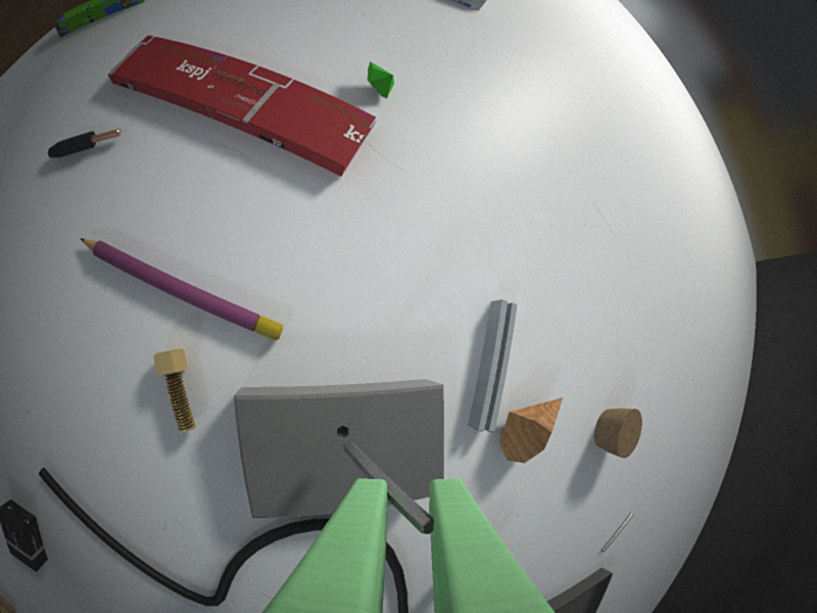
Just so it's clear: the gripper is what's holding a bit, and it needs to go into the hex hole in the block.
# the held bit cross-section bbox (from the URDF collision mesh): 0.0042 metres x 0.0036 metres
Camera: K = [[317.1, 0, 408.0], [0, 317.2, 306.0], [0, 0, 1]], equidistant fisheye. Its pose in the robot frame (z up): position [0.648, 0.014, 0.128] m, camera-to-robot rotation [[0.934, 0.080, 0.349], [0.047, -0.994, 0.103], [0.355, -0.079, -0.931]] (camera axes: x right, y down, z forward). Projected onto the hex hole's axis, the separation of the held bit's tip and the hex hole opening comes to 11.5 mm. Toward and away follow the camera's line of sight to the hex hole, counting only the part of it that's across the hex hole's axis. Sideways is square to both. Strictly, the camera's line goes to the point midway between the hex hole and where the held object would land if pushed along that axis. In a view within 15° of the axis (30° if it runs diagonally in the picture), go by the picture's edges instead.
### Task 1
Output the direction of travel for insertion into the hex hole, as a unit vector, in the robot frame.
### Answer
[0.00, 0.00, -1.00]

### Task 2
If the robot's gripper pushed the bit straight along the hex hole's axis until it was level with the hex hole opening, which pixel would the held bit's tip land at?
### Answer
[343, 435]

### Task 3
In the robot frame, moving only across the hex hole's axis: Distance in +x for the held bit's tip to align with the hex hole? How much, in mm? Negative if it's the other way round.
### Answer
0.0

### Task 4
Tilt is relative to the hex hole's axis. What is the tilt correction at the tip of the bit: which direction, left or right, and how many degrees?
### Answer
Right, 7°

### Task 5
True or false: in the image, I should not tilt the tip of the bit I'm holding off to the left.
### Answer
True

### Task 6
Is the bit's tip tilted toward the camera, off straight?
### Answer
Yes.

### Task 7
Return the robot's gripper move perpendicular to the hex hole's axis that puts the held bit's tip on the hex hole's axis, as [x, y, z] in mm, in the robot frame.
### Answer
[0.0, 1.4, 0.0]

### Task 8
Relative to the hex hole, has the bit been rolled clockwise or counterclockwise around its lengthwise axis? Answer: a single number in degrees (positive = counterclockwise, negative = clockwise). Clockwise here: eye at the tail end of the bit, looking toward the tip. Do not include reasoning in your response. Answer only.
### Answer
-3

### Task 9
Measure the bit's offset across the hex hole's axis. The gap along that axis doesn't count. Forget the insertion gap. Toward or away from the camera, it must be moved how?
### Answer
Toward the camera

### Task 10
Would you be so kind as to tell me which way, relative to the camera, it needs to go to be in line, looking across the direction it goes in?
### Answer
Toward the camera

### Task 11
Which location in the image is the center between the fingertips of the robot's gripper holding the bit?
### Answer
[408, 494]

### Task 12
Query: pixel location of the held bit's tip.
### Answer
[348, 446]

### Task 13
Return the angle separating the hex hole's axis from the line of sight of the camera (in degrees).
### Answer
20

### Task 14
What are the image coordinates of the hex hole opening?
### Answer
[343, 431]

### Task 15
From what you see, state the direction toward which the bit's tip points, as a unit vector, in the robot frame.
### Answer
[-0.16, 0.05, -0.99]

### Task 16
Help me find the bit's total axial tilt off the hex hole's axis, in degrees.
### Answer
9
